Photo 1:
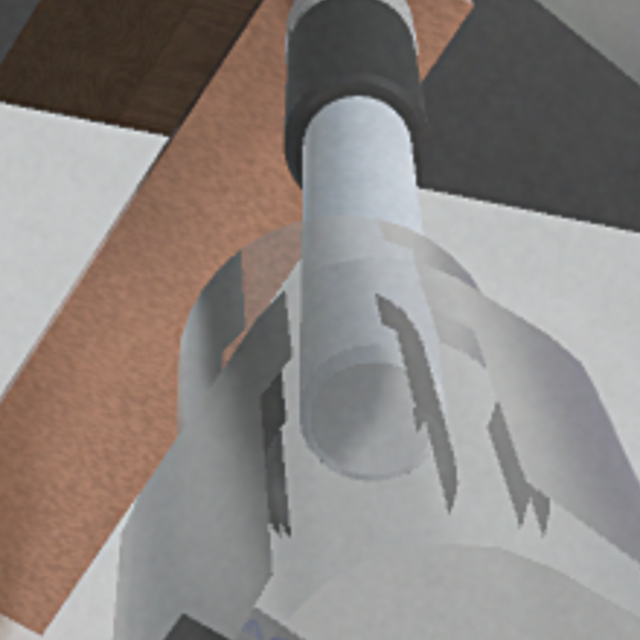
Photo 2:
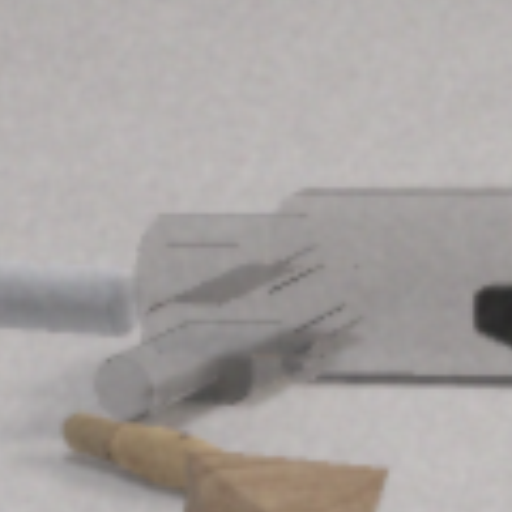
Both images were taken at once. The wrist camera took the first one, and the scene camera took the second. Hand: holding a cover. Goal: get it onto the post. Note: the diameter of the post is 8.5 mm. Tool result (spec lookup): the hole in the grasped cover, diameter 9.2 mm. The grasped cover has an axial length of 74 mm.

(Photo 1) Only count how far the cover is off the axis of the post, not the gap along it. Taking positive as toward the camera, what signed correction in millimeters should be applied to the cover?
-6.3 mm
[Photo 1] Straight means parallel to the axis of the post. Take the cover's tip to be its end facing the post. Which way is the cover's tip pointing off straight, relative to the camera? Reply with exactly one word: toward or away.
away
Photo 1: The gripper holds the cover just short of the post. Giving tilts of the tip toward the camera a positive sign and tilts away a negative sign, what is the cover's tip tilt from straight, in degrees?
-2°
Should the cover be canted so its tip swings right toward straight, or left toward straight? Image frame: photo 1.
Right
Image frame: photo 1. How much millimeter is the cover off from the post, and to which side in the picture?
1.7 mm to the left
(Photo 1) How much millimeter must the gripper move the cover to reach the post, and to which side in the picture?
1.7 mm to the right
